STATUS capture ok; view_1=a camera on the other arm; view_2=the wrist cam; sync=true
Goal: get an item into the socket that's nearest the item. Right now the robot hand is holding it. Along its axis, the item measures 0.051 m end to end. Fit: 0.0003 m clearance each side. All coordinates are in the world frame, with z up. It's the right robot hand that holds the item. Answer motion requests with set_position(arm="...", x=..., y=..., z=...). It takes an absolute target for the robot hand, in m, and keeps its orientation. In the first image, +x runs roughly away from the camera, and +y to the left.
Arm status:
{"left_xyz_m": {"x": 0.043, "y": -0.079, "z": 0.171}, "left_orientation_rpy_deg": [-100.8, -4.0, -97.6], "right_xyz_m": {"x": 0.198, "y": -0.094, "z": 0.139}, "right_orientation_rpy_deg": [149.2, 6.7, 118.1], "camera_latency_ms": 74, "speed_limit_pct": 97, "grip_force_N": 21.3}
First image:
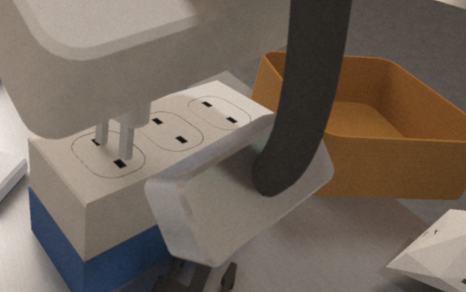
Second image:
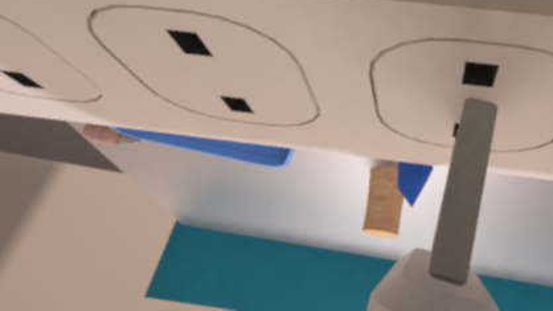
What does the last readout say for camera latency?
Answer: 74 ms

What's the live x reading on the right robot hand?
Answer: 0.198

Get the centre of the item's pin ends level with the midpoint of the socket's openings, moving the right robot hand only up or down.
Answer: set_position(arm="right", x=0.198, y=-0.094, z=0.135)
